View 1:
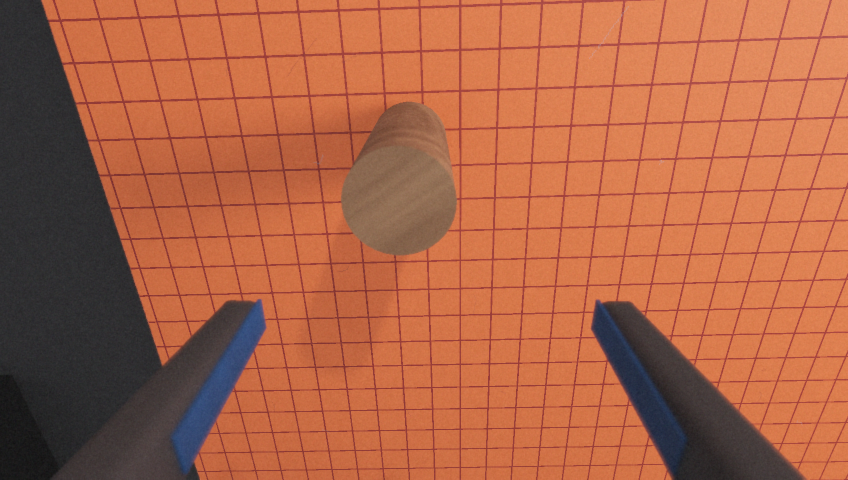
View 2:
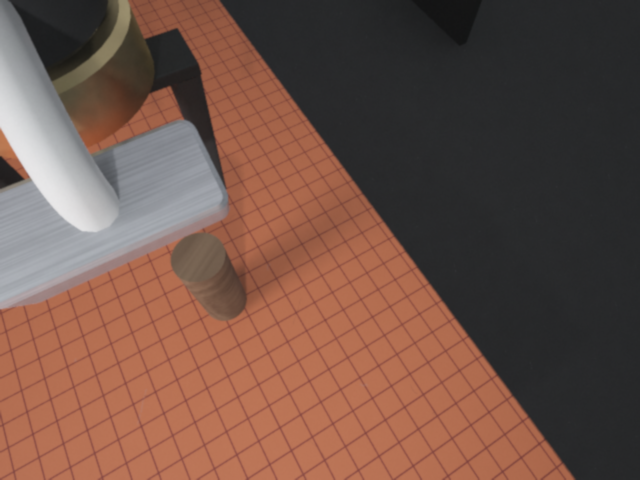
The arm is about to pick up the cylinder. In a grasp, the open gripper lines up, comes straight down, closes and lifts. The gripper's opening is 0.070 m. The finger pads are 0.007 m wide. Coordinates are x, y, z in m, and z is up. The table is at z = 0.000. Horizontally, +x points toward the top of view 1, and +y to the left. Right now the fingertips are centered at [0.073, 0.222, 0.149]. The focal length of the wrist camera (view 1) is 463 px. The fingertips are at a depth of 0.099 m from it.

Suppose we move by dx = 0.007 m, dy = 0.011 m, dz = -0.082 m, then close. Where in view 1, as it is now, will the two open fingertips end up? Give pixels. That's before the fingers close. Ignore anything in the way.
[302, 174] and [492, 174]

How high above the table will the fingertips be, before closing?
0.067 m

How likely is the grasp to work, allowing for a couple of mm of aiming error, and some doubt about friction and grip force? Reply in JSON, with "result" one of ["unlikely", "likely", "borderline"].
{"result": "likely"}
